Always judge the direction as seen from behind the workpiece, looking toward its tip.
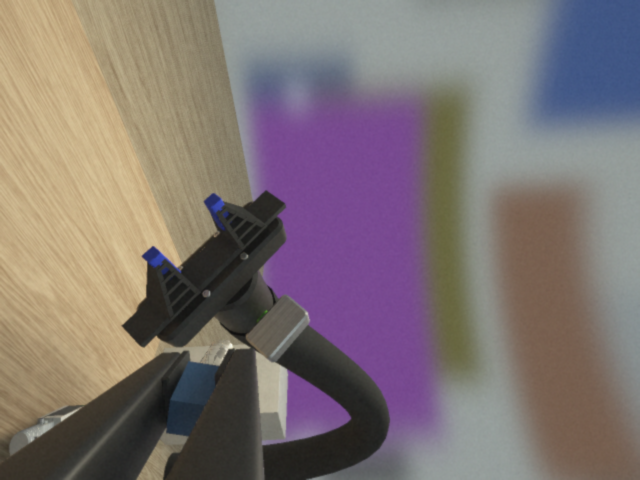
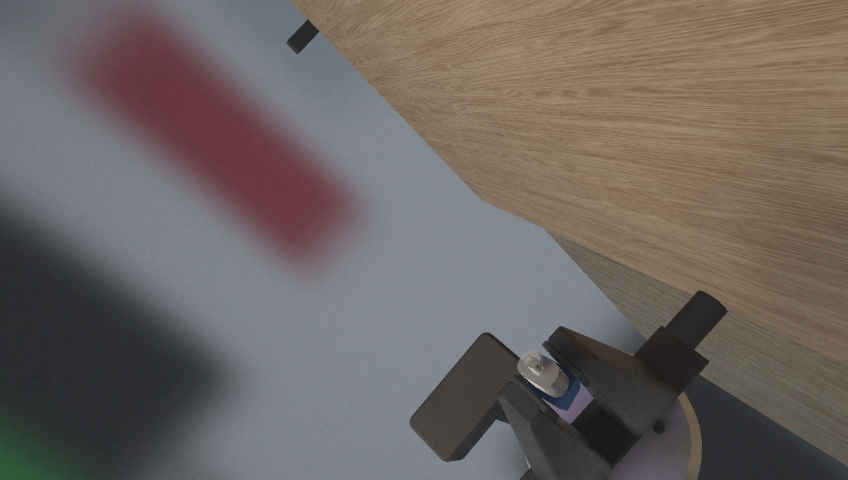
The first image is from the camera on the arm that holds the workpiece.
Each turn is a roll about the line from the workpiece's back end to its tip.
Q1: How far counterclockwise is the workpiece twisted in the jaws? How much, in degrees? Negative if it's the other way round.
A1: -13
